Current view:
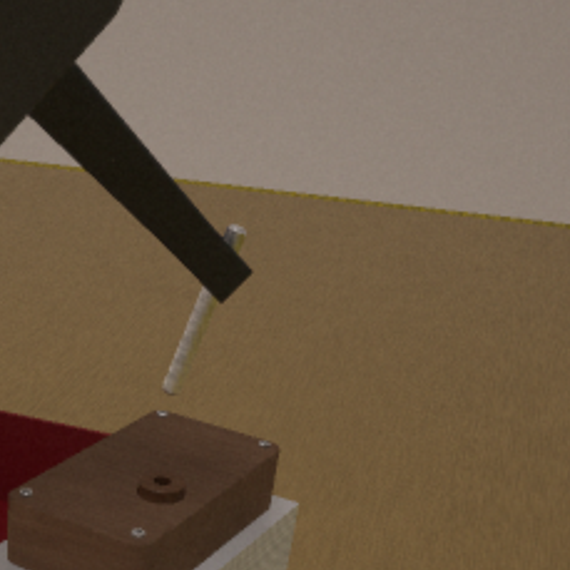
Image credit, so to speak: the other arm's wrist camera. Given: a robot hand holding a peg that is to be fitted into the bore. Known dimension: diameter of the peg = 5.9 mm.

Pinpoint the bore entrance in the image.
(162, 480)
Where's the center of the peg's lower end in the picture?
(169, 393)
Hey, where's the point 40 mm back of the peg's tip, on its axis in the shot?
(223, 262)
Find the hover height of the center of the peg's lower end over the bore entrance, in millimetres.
28.6 mm
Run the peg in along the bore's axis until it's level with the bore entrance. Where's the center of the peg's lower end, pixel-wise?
(160, 480)
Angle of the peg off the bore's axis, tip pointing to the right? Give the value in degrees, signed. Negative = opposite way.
-16
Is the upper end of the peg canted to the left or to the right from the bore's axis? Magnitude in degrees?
right, 16°
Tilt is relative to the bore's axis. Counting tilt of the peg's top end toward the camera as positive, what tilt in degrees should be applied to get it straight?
3°
